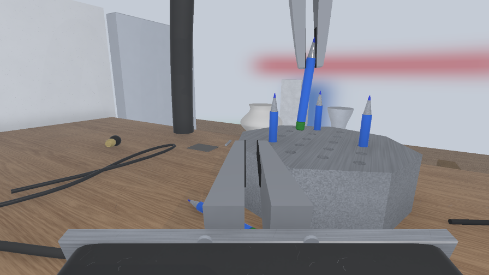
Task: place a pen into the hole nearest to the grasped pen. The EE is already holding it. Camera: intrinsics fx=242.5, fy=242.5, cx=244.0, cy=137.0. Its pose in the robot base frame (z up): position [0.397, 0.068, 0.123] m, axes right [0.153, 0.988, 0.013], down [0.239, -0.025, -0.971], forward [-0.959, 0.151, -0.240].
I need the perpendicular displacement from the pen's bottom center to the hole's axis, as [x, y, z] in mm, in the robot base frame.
[4.7, -1.3, 0.0]

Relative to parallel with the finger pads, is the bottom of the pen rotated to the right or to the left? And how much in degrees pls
10° left

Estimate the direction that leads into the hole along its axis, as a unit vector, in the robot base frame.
[0.00, 0.00, -1.00]

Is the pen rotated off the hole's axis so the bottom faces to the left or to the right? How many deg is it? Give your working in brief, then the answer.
Bottom at x=299, y=129
50 mm back along its center line: x=307, y=79
If it were straight, that would be at x=303, y=79
The difference has a component of 4.6 px to the right
At about 1.06 px/mm, that's 4.6 / 1.06 = 4.3 mm
Its back end leans asin(4.3 / 50) = 5° that way, so its bottom points to the left
So: 5° left

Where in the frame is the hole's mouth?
x=299, y=144

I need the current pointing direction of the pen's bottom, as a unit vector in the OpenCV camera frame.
[-0.10, 0.96, 0.25]

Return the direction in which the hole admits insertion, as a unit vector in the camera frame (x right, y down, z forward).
[-0.01, 0.97, 0.24]

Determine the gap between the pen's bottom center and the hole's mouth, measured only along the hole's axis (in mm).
14.6

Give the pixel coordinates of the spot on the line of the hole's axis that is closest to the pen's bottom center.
x=300, y=130

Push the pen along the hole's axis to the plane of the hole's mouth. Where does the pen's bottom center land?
x=298, y=143
